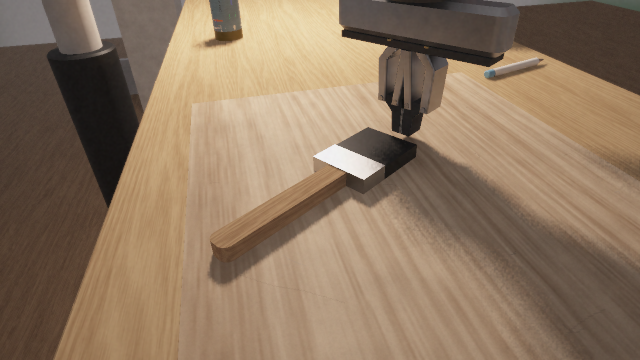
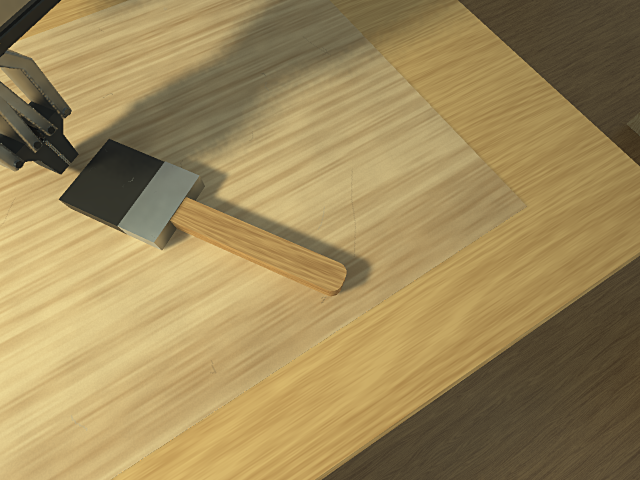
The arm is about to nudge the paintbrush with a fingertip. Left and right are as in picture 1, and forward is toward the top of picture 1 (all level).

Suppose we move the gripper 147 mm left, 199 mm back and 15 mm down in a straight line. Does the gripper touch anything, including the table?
Yes.
